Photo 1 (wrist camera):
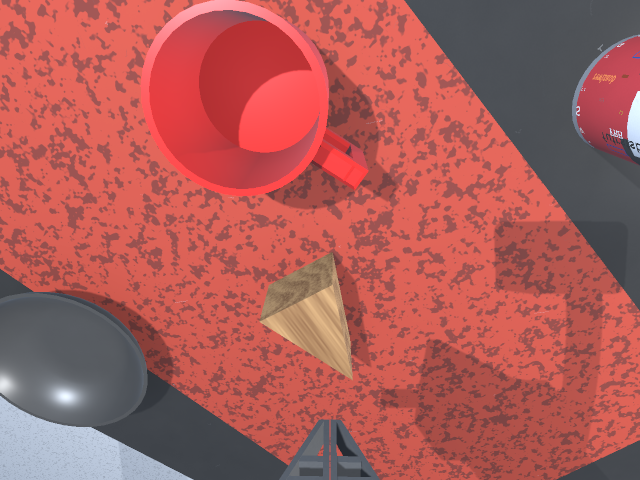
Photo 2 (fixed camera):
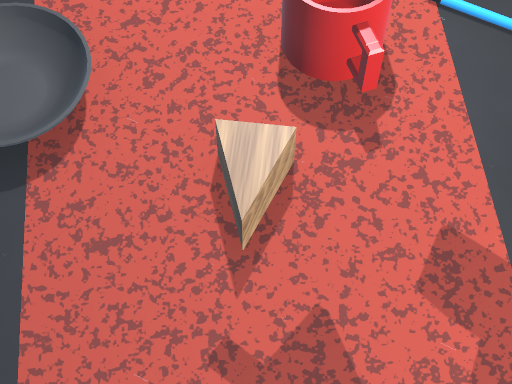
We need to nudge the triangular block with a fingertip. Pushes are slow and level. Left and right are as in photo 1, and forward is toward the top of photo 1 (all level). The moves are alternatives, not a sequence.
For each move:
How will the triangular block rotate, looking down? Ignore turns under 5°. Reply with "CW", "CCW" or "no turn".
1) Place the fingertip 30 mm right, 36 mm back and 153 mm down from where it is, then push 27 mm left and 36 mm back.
CW
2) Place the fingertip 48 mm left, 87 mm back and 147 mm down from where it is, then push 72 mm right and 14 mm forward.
CCW
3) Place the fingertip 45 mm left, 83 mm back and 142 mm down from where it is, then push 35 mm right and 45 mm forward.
CW
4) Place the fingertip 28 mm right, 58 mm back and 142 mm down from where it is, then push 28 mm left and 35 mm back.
CW
